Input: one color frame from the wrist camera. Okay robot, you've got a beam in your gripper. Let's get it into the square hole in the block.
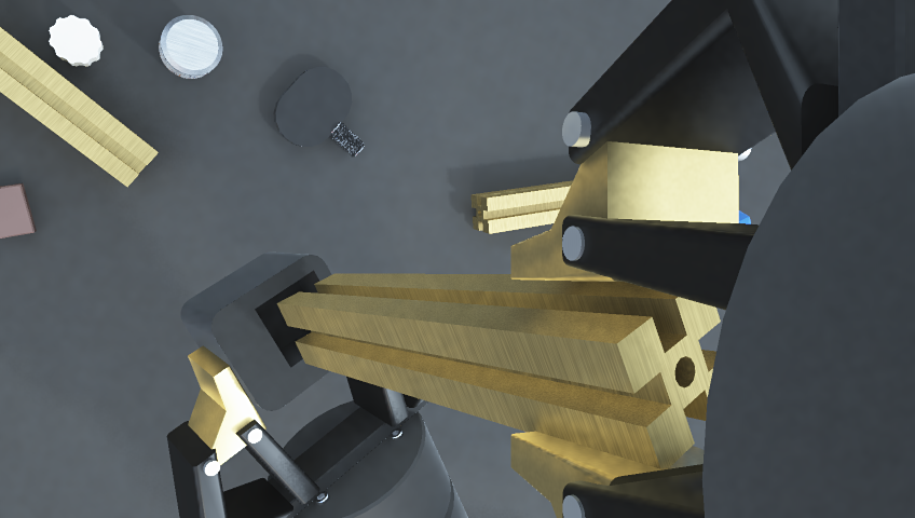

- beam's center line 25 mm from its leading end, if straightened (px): (358, 327)
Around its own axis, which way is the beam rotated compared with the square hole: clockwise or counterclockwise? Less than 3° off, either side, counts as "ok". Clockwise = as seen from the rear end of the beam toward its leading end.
clockwise
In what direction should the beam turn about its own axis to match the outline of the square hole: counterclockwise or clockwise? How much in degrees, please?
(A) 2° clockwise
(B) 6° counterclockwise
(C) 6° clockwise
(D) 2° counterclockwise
B
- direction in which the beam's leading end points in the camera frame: [-0.55, 0.01, 0.84]
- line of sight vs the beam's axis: 22°
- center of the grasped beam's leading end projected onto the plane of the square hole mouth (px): (307, 314)
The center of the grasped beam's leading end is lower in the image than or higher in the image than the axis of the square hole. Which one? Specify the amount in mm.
1.6 mm higher
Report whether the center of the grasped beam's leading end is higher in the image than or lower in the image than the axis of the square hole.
higher
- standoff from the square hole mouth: 10.2 mm
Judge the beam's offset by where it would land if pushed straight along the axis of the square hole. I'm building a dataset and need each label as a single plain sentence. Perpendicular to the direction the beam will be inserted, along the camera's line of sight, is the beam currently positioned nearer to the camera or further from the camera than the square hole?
It is positioned further from the camera.
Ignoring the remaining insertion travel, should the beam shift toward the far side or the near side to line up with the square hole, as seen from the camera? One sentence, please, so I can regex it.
It should shift toward the near side.
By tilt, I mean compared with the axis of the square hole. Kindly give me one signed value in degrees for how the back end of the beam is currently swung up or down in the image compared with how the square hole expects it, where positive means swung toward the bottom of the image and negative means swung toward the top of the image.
-2°
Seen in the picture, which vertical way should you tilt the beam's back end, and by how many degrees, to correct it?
Down, 2°
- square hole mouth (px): (302, 318)
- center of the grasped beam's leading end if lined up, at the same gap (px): (315, 322)
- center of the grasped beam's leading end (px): (320, 317)
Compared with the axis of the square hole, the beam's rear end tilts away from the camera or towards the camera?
towards
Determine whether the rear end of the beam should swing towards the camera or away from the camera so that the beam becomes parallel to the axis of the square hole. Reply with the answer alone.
away
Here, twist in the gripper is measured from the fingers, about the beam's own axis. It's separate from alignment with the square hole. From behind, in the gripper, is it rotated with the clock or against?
against
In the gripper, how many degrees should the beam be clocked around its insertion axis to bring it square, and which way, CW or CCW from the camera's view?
26° CW
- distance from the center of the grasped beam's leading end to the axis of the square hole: 2.0 mm
